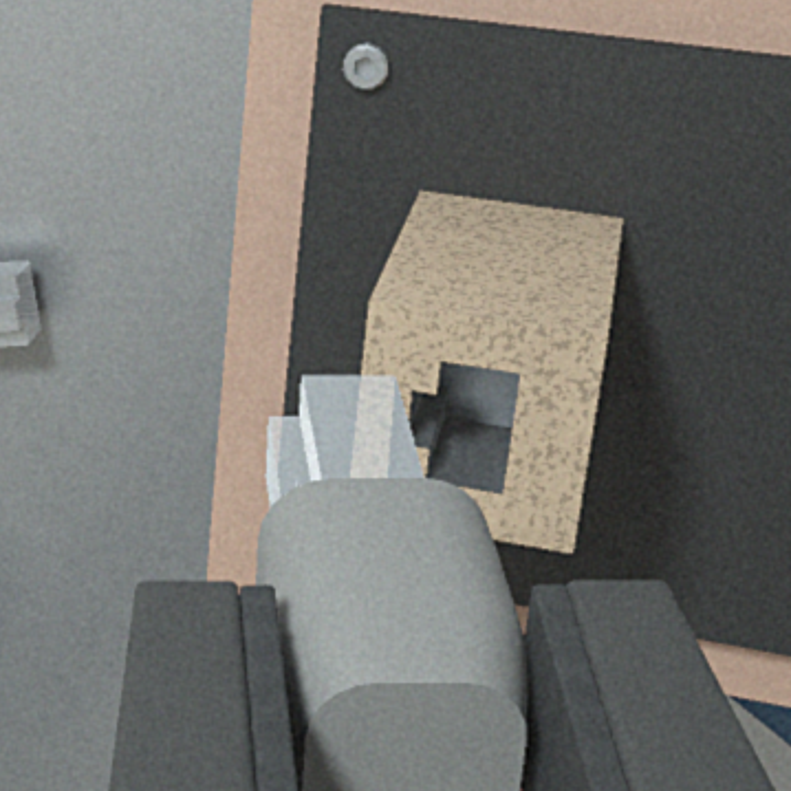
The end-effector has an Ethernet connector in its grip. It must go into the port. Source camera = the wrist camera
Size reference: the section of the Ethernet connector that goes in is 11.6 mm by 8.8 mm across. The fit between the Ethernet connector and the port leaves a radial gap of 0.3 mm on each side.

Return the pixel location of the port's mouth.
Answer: (471, 428)
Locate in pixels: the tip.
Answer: (343, 444)
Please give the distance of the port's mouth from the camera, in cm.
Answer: 17.6 cm
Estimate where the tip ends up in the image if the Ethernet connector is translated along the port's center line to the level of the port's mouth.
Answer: (414, 274)
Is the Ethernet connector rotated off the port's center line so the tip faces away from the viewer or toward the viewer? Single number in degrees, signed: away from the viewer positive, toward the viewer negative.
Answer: -2
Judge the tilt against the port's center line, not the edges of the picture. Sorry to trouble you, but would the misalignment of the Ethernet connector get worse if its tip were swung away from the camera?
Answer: No
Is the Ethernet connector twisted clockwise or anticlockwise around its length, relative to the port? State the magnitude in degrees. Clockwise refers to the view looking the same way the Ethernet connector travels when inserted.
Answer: anticlockwise, 2°
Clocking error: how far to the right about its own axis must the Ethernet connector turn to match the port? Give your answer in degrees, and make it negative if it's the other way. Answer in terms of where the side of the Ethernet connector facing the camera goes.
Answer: 2
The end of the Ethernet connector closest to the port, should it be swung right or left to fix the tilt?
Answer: It should be swung right.
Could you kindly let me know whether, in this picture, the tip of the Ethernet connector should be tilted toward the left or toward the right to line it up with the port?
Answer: The tip should be tilted toward the right.
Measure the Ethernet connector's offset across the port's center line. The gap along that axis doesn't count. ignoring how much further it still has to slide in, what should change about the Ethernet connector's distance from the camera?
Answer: make it farther
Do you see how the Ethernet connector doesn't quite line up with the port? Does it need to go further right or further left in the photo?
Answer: It needs to go further right.
